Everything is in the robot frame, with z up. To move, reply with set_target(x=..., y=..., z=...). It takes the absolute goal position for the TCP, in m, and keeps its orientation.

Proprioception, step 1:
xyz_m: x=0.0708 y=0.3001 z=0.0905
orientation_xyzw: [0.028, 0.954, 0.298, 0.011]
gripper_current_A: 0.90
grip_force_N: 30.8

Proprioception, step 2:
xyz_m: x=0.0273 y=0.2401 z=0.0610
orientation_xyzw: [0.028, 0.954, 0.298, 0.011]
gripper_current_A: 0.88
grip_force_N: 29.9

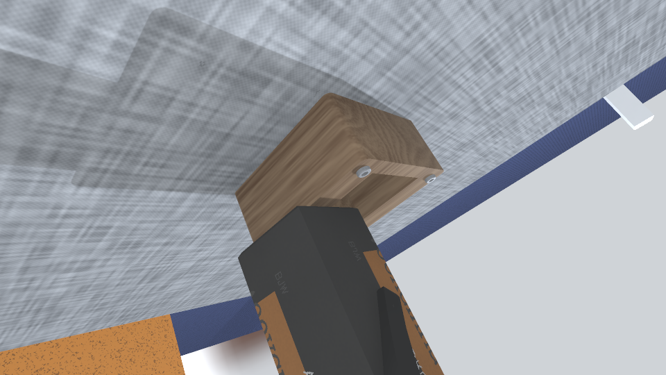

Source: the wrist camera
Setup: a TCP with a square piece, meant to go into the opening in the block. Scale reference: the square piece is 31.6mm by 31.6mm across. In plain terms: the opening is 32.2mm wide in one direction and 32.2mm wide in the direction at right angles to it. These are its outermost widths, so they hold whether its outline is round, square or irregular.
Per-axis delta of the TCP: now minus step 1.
x=-0.0435 y=-0.0600 z=-0.0295
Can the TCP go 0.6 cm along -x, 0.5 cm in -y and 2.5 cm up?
set_target(x=0.0213, y=0.2351, z=0.0860)
